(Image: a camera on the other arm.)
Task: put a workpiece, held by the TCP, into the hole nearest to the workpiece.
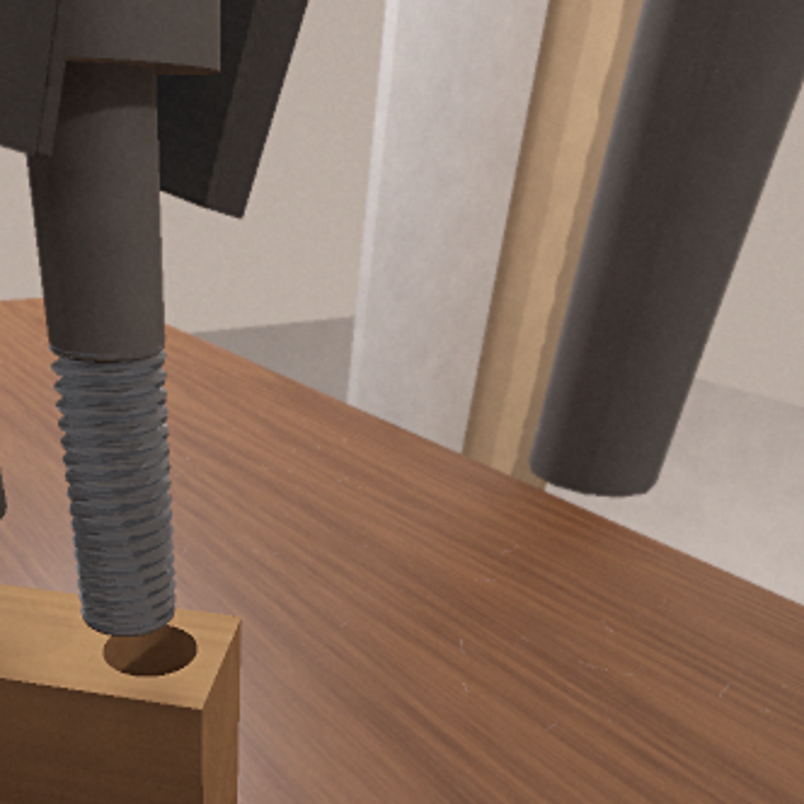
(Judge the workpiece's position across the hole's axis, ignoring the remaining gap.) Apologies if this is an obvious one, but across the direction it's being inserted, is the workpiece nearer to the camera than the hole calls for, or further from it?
nearer
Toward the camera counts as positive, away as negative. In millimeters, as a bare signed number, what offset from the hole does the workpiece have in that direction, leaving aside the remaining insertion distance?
6.1
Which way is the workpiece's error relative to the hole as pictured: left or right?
Left
